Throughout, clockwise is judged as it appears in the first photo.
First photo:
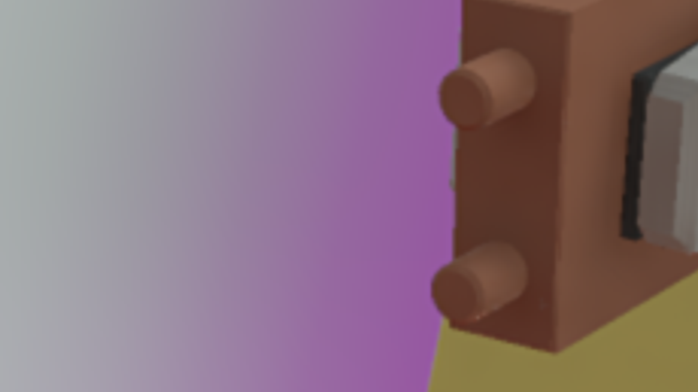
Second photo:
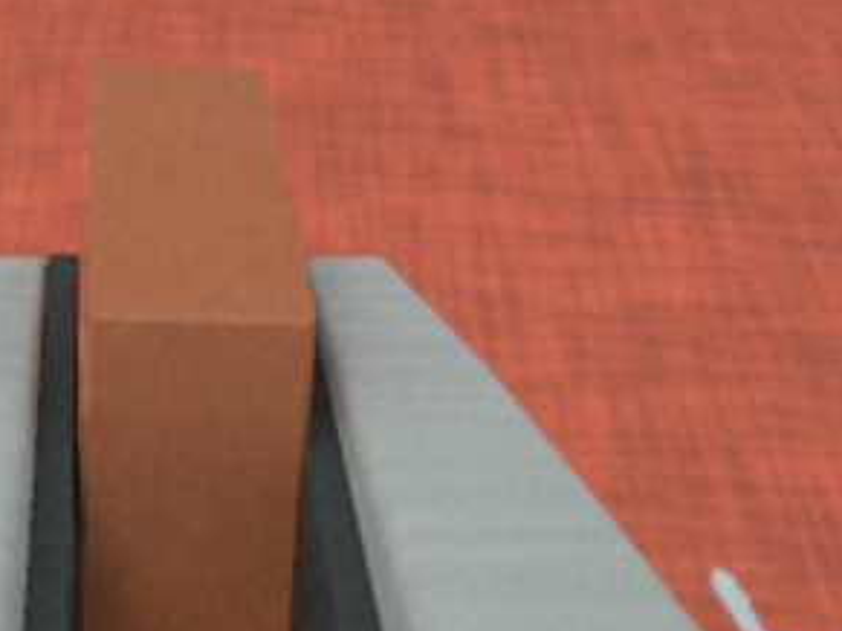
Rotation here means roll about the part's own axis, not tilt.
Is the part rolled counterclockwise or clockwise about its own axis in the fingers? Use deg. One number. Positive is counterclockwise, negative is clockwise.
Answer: 2
